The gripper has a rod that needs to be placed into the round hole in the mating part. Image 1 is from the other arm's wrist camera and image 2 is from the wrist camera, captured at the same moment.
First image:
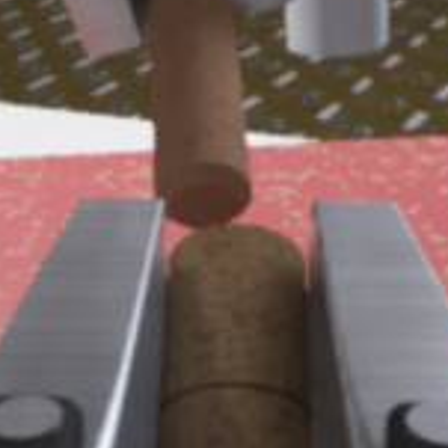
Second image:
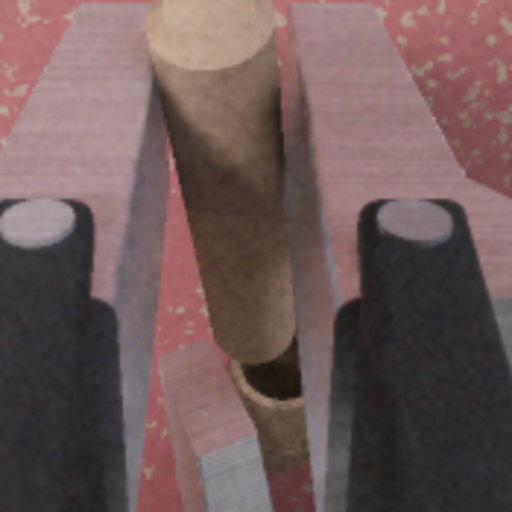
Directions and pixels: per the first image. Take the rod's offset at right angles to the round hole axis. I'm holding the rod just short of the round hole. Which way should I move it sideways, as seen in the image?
Right.

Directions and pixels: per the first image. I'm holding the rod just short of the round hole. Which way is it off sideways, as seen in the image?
Left.

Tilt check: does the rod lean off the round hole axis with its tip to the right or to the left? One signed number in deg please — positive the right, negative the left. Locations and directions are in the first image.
5

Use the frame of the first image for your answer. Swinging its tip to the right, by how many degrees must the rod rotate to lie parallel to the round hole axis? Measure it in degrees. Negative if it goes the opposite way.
-5

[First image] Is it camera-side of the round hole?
No.

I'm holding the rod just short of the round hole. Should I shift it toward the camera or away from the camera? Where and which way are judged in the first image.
I should shift it toward the camera.
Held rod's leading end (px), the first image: (204, 207)
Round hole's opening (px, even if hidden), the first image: (236, 266)
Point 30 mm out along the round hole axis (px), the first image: (239, 81)
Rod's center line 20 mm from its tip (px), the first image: (196, 94)
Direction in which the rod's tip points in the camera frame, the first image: [0.07, 0.79, -0.61]
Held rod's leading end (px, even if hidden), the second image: (254, 328)
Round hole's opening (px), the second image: (281, 358)
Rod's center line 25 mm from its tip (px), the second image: (241, 241)
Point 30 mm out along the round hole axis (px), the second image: (291, 261)
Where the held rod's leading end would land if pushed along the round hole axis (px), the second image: (252, 356)
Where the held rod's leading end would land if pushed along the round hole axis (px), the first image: (201, 274)
